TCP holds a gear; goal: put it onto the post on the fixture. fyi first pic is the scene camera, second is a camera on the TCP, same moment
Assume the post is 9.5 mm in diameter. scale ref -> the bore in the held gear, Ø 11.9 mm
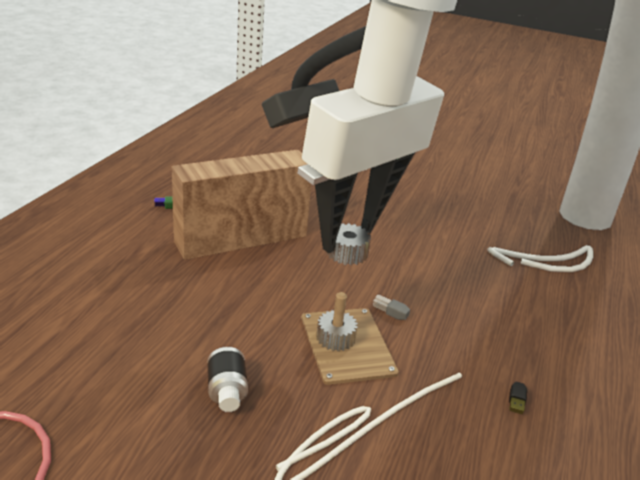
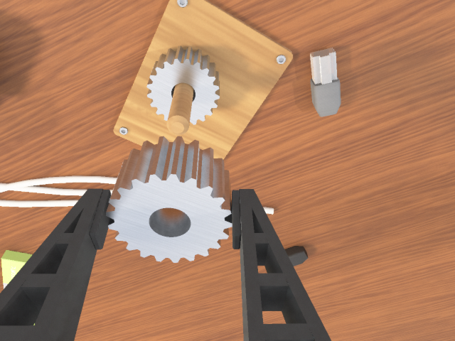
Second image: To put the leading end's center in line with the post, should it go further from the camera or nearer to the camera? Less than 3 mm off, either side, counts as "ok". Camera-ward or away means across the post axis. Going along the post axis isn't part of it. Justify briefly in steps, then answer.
The second image: leading end at x=175, y=182, post at x=177, y=127
The first image: leading end at x=347, y=253, post at x=341, y=294
Let g be the gap along the axis, d the offset away from the second image's camera, and s the offset to the right in the second image
s ≈ 2.6 mm
In the second image it looks 17.4 mm out along the axis: 0.52 g + 0.85 d - 0.01 s = 17.4
In the first image it looks 34.4 mm out along the axis: 0.8 g - 0.47 d + 0.36 s = 34.4
Solving: g = 39.6 mm, d = -3.7 mm
So: further
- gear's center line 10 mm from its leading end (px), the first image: x=348, y=243
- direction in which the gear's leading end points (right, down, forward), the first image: [-0.09, 0.84, 0.53]
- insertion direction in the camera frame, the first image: [-0.09, 0.84, 0.53]
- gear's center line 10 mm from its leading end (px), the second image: x=172, y=203
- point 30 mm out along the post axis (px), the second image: x=169, y=171
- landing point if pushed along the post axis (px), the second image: x=184, y=121
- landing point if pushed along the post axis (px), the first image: x=342, y=291
